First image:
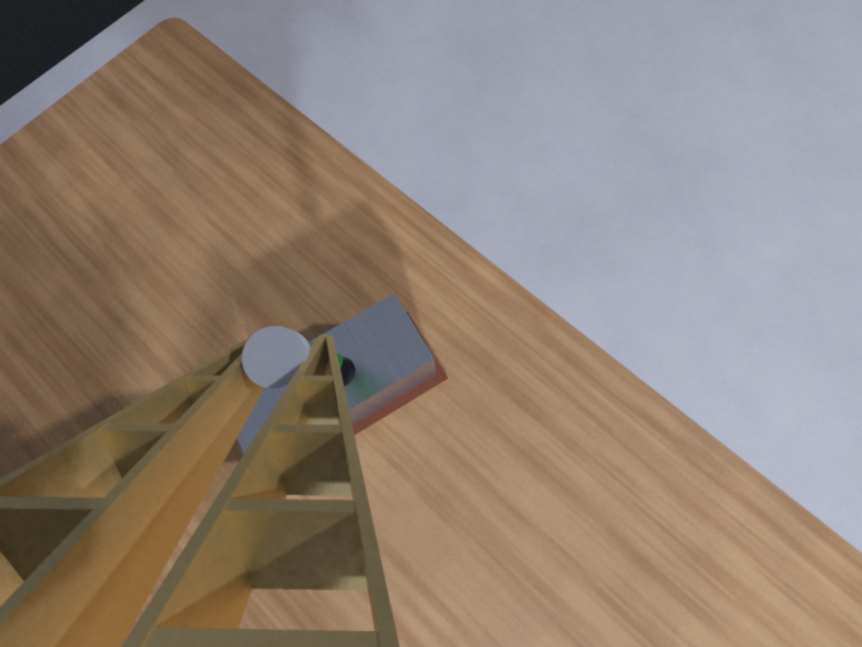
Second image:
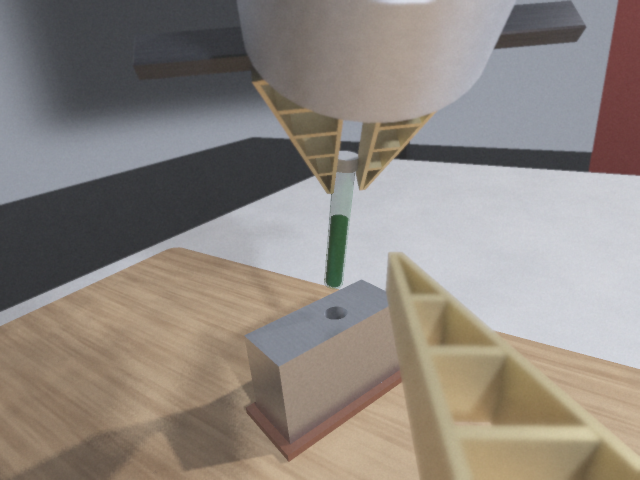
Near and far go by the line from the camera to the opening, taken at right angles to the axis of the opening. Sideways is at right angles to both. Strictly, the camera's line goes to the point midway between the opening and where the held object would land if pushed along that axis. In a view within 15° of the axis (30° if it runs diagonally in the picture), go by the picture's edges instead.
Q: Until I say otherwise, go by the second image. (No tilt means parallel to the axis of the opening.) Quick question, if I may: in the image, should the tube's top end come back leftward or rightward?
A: It should come back 8° leftward.
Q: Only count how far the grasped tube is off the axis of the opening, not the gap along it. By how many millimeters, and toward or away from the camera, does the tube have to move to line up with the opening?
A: 1.3 mm toward the camera.
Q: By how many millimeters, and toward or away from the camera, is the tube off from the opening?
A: 1.3 mm away from the camera.
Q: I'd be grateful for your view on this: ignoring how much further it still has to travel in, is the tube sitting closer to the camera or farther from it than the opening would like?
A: farther
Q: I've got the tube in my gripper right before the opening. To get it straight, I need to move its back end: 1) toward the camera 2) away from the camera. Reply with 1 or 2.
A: 2
